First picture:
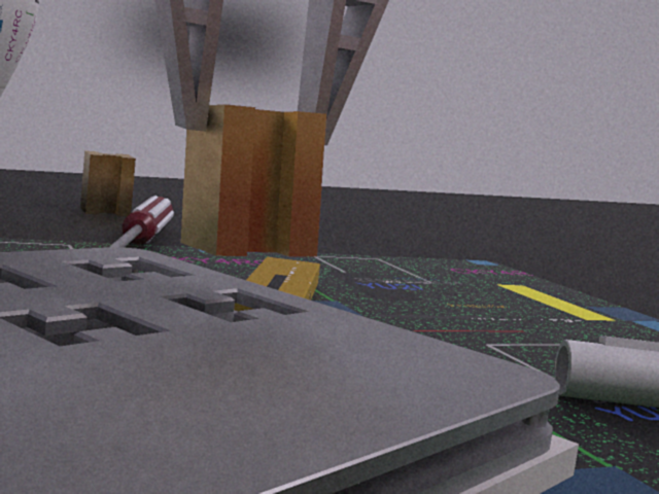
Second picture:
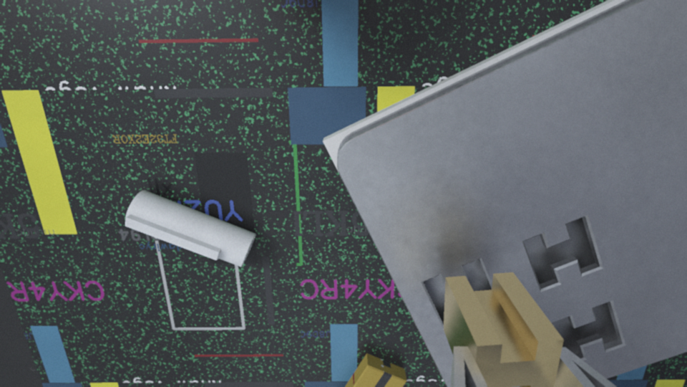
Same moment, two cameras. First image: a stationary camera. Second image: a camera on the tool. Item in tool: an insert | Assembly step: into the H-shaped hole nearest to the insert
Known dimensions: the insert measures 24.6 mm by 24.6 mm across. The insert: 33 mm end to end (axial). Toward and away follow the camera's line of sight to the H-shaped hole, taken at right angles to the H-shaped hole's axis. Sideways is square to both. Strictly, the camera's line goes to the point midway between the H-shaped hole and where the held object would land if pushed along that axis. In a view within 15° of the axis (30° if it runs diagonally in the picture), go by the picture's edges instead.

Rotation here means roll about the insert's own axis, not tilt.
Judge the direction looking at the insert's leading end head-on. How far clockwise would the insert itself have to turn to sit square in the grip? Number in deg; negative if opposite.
-4
